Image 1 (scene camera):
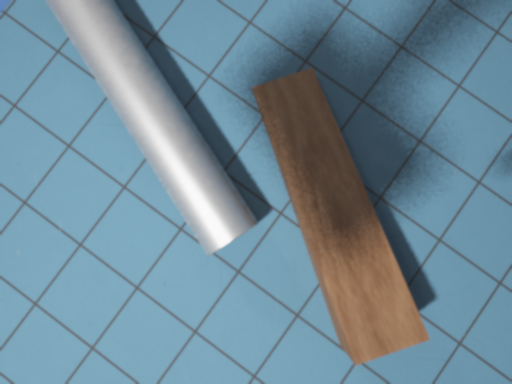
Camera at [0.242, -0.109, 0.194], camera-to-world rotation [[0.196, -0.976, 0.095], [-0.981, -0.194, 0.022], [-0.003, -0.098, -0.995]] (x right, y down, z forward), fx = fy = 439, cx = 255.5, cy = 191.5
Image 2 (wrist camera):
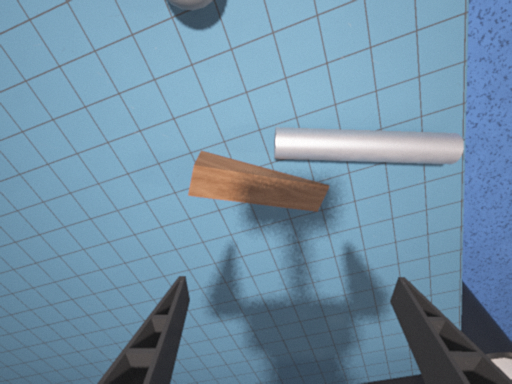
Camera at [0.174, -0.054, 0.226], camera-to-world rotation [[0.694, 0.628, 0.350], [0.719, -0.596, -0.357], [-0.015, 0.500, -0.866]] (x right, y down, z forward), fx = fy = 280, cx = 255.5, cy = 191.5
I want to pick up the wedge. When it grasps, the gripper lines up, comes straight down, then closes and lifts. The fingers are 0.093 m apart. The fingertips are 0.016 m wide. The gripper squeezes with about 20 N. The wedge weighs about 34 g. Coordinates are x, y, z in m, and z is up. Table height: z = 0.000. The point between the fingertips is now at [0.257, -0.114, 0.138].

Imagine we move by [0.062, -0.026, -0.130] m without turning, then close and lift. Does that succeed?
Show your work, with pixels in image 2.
Open fingertips: [251, 226] and [347, 226]
Their height above the table: 0.008 m
Way in: clear.
Between the pads: nothing. They close 0.012 m to the side of it.
Answer: No.
